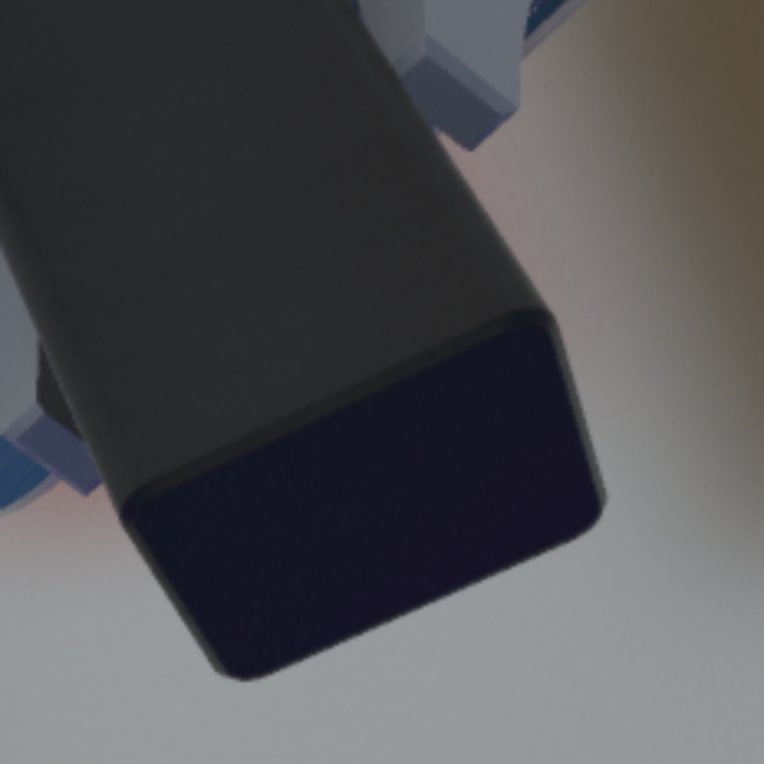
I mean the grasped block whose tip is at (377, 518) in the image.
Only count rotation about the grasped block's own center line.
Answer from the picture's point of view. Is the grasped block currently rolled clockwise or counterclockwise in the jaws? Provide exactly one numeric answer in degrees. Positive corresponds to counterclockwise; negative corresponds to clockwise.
-27

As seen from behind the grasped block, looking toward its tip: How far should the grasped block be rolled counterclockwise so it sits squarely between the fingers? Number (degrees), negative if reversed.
-27

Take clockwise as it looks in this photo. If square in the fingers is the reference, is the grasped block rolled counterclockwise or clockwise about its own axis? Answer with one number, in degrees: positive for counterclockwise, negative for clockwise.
-27
